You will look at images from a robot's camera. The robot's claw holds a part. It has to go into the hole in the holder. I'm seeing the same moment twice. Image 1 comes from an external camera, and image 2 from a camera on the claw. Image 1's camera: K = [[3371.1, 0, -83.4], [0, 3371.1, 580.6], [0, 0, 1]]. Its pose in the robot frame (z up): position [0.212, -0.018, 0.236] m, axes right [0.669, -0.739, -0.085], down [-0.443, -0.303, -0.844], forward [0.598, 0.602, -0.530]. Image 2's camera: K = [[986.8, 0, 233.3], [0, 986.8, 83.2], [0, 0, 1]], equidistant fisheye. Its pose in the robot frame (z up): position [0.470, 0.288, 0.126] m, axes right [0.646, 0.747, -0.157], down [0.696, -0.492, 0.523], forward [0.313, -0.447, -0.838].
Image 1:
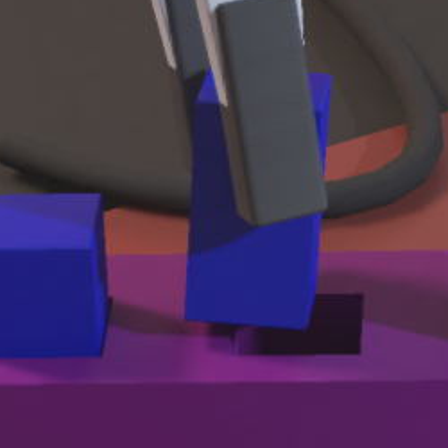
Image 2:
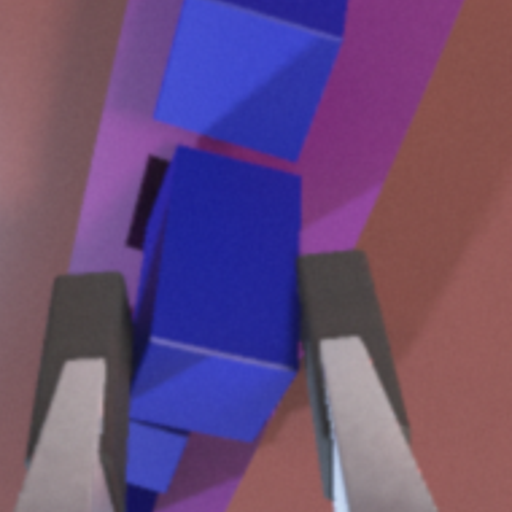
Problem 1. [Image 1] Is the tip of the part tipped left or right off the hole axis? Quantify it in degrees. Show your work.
Tip at (250, 305)
10 mm back along its center line: (255, 232)
If it were straight, that would be at (248, 236)
The difference has a component of 7.3 px right
At about 7.83 px/mm, that's 7.3 / 7.83 = 0.9 mm
Its back end leans asin(0.9 / 10) = 5° that way, so its tip points left
=> left, 5°

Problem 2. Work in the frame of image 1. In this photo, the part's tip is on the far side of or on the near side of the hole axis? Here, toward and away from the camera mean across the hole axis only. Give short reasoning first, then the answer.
Image 1: tip at (250, 305), hole at (296, 324)
Image 2: tip at (221, 200), hole at (196, 220)
Let g be the gap along the axis, d the offset away from image 1's camera, and s the offset to the right in image 1
s ≈ -5.9 mm
In image 1 it looks 2.7 mm out along the axis: 0.88 g + 0.47 d = 2.7
In image 2 it looks 2.3 mm across the axis (right is positive): 1.0 d + 0.04 s = 2.3
Solving: g = 1.7 mm, d = 2.5 mm
=> far side

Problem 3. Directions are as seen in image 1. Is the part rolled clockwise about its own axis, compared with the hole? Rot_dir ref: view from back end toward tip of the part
yes

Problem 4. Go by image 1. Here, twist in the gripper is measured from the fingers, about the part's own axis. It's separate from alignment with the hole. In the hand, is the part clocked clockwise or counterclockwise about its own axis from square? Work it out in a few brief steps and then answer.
Across its tip, its midline runs from (190, 300) to (311, 310)
Square in the fingers, that would run from (192, 307) to (308, 302)
So it's rolled about 21° clockwise
=> clockwise

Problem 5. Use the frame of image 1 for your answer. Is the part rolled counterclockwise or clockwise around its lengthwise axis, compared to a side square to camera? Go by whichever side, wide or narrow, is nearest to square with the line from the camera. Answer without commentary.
clockwise

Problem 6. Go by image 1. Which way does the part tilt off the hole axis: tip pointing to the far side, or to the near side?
near side

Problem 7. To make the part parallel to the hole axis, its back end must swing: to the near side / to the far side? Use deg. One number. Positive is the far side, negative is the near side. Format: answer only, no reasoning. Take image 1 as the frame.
-7
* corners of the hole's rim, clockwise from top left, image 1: (235, 295), (363, 293), (360, 354), (228, 356)
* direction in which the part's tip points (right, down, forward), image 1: [-0.02, 0.90, 0.43]
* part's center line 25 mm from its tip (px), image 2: (208, 363)
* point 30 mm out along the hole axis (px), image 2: (145, 393)
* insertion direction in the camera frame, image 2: [0.16, -0.52, 0.84]
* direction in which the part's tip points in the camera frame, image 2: [0.05, -0.62, 0.78]
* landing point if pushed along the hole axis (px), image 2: (224, 192)
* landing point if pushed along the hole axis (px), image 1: (251, 316)

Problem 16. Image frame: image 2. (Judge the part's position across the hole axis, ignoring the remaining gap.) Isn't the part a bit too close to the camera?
Yes

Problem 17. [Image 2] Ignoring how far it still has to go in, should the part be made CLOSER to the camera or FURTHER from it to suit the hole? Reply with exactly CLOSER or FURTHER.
FURTHER
